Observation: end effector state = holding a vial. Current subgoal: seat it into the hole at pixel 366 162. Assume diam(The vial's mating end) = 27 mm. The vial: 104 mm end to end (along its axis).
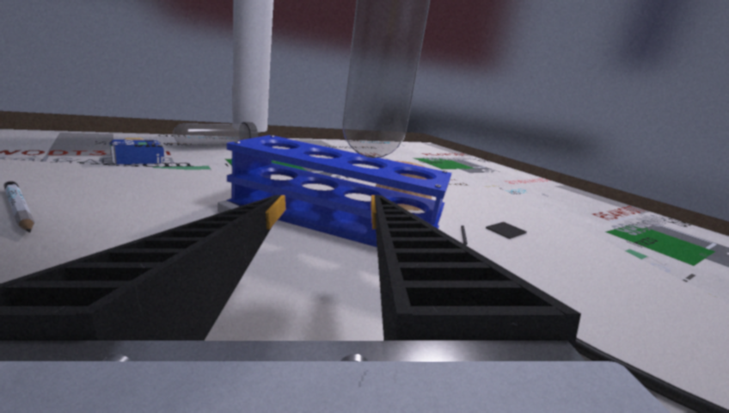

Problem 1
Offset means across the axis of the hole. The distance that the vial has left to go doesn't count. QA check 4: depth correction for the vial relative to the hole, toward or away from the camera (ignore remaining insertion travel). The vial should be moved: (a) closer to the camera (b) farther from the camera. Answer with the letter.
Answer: b

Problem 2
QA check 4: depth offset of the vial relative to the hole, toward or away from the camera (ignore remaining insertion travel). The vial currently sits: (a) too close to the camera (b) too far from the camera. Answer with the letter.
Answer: a

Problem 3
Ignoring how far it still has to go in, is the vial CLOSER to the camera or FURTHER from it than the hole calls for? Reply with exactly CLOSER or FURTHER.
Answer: CLOSER
